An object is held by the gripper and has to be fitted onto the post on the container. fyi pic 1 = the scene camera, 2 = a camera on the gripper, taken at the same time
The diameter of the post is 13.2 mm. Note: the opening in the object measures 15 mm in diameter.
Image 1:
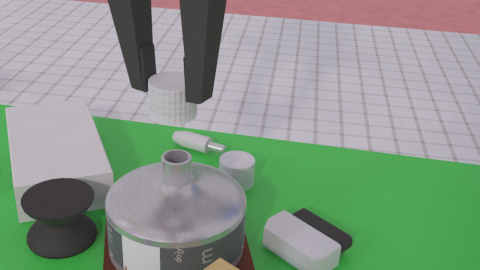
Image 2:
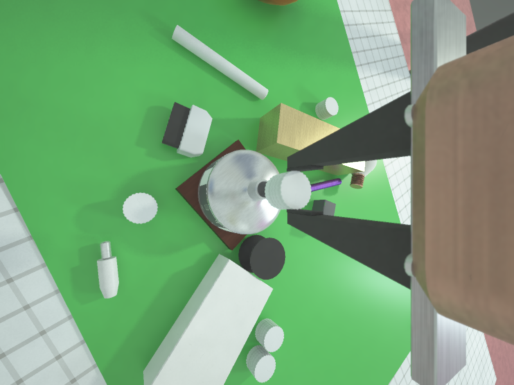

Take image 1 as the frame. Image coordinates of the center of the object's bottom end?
(173, 113)
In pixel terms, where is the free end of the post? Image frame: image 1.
(176, 156)
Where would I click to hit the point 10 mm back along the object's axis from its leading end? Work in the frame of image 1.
(172, 92)
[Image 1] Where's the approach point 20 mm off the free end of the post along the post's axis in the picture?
(176, 115)
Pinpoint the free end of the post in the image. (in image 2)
(264, 189)
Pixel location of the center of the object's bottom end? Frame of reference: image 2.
(279, 191)
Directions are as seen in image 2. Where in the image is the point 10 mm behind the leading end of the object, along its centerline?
(290, 190)
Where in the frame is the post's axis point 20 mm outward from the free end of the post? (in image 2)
(282, 186)
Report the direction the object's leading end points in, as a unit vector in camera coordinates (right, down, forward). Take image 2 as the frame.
[-0.49, 0.07, 0.87]
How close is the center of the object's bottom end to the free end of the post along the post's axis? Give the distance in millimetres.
19.1 mm
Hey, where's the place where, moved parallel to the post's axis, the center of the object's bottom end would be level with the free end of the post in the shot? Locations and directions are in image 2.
(262, 193)
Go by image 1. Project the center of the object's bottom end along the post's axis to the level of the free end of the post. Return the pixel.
(173, 153)
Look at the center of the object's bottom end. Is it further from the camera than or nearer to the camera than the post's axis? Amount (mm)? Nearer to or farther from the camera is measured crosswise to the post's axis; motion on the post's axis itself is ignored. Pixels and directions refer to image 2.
1.8 mm nearer
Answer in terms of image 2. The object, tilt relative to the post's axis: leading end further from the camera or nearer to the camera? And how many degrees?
0 degrees
